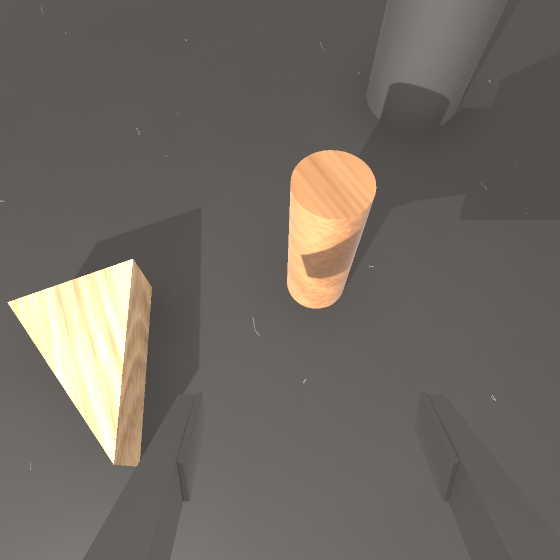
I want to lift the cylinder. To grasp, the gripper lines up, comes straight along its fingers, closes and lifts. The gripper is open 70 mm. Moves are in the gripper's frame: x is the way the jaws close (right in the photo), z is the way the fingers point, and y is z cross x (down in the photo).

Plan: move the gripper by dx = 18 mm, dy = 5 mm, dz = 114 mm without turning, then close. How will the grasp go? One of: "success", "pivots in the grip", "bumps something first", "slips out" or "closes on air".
success

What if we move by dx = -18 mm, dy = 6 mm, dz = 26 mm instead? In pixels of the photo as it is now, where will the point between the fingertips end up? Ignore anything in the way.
[260, 377]

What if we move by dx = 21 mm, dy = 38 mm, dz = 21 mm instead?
[354, 444]
